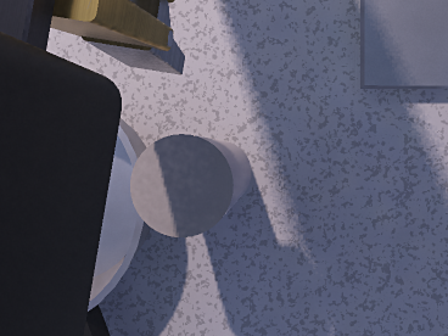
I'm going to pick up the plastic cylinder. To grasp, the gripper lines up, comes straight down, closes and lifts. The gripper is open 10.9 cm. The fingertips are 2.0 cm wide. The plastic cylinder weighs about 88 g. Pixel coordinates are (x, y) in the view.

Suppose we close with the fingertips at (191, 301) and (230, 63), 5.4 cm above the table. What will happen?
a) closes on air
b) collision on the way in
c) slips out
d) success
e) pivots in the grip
d
